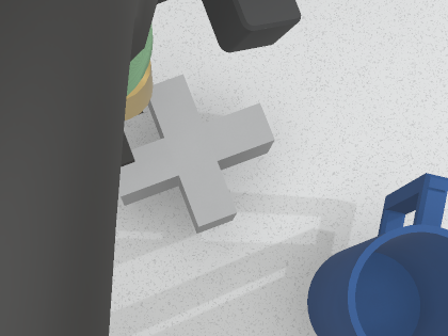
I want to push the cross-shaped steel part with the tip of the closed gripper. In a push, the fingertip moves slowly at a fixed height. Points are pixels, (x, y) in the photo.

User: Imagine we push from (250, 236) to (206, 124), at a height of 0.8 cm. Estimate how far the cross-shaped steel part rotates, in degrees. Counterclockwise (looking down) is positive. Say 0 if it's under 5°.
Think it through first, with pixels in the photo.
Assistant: In the photo, it goes mostly up.
The center of mass is at (190, 155). Projected to the push's height, it's at (189, 159).
The push's line passes right of the center of mass.
Pushing up, right of the center of mass, turns it counterclockwise.
Answer: 21
